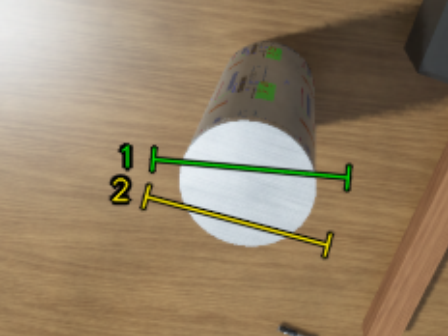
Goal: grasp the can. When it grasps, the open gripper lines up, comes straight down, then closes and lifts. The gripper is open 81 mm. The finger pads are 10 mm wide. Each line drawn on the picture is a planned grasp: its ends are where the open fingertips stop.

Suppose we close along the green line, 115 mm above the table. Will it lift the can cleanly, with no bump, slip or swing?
Yes
